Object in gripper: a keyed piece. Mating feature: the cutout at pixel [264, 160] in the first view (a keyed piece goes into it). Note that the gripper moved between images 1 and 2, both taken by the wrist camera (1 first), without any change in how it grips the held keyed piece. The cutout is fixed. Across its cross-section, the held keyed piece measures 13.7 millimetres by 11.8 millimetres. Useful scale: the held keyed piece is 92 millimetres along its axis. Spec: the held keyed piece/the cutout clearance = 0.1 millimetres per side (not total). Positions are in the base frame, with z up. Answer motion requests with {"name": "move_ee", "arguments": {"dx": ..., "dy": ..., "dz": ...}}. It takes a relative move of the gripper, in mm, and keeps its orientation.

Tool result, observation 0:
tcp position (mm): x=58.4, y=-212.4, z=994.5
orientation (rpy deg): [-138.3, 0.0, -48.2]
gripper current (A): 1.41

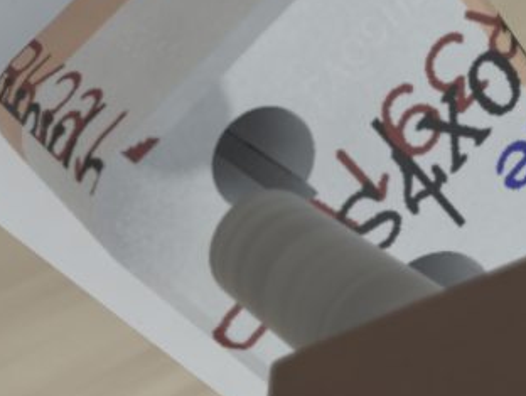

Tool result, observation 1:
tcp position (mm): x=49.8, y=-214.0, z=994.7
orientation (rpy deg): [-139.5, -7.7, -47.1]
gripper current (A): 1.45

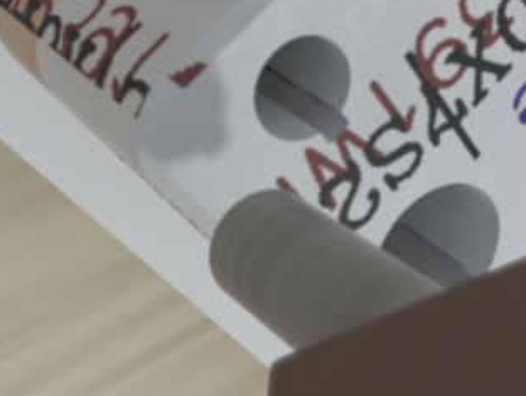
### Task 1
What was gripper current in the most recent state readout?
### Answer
1.45 A
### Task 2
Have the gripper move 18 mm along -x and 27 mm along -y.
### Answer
{"name": "move_ee", "arguments": {"dx": -18.0, "dy": -27.0, "dz": 0.0}}
